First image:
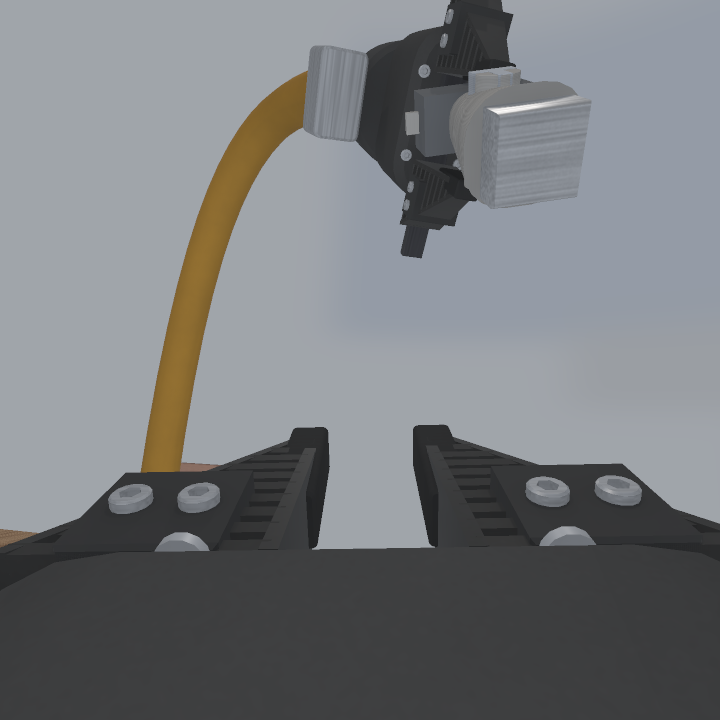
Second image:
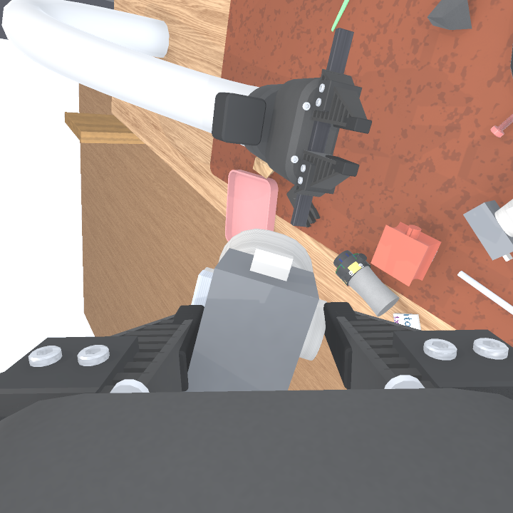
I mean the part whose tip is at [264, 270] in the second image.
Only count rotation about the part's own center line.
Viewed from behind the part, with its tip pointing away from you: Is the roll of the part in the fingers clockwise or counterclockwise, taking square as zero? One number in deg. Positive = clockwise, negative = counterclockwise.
+17
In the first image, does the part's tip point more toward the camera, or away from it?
toward
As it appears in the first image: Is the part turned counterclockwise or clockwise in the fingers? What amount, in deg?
counterclockwise, 17°
